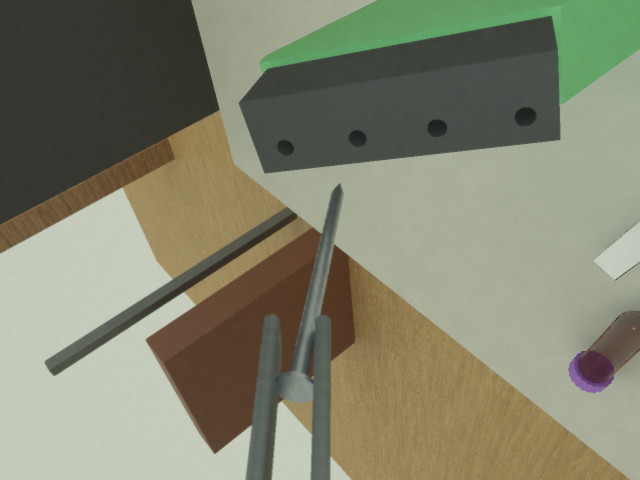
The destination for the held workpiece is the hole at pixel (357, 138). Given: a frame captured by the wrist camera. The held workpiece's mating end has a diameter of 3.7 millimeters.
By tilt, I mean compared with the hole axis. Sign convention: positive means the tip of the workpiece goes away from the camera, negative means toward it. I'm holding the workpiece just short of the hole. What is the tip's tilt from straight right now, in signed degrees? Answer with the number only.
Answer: 2
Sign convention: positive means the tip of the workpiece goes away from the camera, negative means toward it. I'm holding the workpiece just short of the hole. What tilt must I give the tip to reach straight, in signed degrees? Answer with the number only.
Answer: -2
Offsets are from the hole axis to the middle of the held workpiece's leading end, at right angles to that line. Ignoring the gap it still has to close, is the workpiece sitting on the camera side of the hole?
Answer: No
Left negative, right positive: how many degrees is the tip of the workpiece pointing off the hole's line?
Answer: -6°
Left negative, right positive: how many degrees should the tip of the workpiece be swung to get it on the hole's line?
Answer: 6°
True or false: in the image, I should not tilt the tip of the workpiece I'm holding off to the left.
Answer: True
